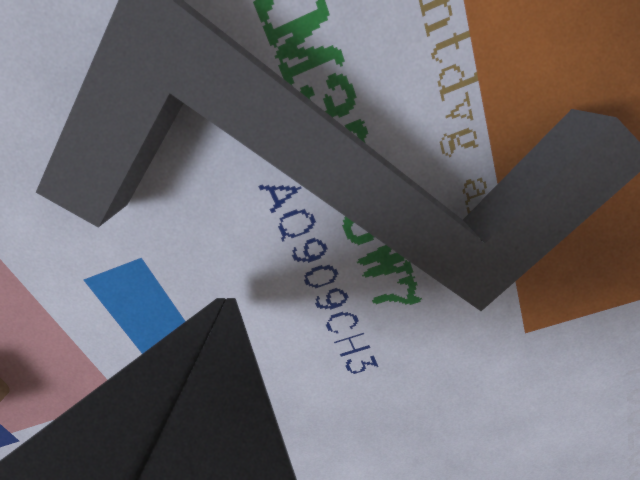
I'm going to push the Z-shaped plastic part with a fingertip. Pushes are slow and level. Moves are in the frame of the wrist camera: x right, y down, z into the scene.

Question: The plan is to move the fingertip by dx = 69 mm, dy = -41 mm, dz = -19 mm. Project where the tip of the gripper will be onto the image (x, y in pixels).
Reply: [512, 142]

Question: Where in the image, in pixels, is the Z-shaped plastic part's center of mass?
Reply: [340, 166]

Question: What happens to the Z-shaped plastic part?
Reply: It slides, and turns counterclockwise by about 30° (seen from above).
